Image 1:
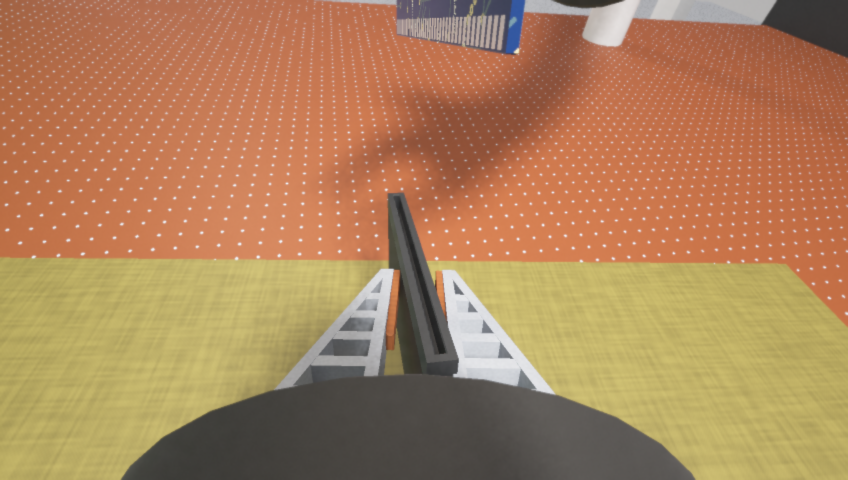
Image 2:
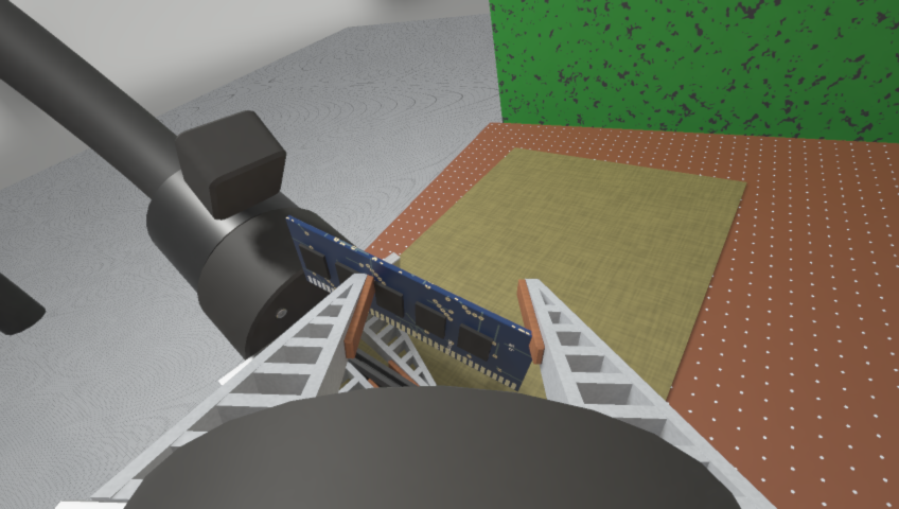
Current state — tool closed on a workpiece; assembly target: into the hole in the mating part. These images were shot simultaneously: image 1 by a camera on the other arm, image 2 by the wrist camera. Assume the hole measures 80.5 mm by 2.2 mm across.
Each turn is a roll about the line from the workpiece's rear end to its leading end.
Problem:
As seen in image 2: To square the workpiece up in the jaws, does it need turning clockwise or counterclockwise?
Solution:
Counterclockwise
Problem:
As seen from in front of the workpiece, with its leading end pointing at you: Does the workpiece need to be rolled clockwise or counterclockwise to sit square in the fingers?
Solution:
Clockwise
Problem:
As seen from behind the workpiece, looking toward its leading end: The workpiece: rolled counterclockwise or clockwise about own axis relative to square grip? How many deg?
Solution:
Clockwise, 27°
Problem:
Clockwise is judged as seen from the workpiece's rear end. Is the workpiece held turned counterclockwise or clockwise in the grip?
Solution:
Clockwise
